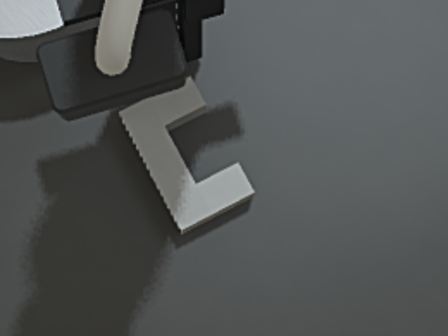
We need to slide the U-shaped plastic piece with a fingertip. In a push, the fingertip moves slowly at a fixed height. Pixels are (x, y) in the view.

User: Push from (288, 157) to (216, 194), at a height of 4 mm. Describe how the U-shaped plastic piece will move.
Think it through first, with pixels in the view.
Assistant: In the view, it goes mostly left.
The center of mass is at (180, 158).
The push's line passes below the center of mass.
Pushing left, below the center of mass, turns it clockwise.
Answer: It slides, and turns clockwise by about 30° (seen from above).
